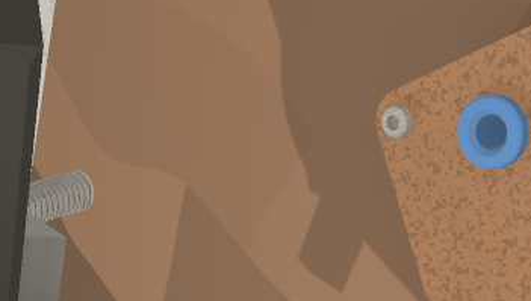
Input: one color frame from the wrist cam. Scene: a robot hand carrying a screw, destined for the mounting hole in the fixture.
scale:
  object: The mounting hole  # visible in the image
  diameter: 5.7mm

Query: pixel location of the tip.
(82, 189)
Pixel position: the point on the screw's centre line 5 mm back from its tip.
(49, 198)
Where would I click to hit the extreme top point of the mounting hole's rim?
(484, 115)
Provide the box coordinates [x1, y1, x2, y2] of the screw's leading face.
[69, 169, 94, 208]
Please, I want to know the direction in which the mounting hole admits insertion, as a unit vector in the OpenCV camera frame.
[0.88, -0.19, 0.44]
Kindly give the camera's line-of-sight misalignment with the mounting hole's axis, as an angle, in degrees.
38°
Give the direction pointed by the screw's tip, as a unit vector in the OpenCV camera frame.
[0.79, -0.26, 0.56]
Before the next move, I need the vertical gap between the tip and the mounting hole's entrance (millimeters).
73.4 mm
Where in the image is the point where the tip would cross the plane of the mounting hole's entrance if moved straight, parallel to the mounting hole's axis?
(490, 113)
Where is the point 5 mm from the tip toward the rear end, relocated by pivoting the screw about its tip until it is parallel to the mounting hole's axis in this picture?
(45, 196)
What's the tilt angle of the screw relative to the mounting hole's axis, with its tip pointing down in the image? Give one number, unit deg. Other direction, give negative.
-4
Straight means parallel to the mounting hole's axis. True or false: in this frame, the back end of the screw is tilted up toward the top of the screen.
False
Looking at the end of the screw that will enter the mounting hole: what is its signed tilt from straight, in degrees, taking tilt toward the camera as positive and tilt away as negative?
-8°
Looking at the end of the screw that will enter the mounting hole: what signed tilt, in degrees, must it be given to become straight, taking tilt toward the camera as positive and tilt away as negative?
8°
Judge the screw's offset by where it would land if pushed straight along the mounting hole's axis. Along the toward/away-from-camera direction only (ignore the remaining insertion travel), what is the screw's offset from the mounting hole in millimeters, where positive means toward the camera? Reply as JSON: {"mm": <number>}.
{"mm": 1.1}
